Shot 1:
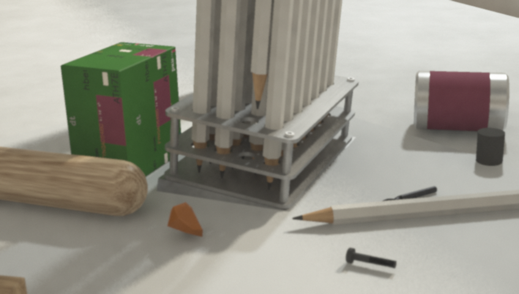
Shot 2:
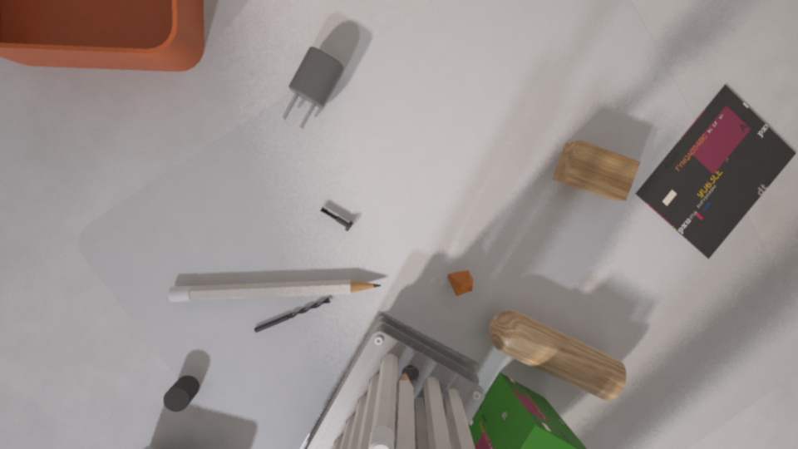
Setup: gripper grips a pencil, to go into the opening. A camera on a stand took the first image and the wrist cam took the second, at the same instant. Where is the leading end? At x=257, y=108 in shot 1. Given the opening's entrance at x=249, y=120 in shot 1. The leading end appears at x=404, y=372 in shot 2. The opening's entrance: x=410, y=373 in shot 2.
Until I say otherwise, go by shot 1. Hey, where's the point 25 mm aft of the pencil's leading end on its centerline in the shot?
x=260, y=65
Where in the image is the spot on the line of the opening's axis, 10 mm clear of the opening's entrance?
x=250, y=104
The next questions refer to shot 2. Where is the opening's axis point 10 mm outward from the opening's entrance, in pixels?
x=410, y=379
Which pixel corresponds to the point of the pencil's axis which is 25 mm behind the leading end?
x=404, y=390
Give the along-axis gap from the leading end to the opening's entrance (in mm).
9
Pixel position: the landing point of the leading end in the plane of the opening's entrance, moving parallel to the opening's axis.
x=404, y=367
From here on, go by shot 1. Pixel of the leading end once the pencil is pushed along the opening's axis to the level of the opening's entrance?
x=256, y=123
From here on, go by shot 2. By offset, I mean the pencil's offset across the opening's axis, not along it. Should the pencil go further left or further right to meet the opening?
right
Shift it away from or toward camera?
Away
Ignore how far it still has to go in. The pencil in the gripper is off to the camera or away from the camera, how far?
To the camera, 4 mm.
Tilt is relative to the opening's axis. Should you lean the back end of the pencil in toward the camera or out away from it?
toward
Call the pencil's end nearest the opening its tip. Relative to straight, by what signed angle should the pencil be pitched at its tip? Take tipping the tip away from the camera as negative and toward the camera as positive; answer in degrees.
-2°
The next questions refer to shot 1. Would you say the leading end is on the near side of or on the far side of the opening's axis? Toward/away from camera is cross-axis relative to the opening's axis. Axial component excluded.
near side
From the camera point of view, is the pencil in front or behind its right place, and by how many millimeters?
In front, 4 mm
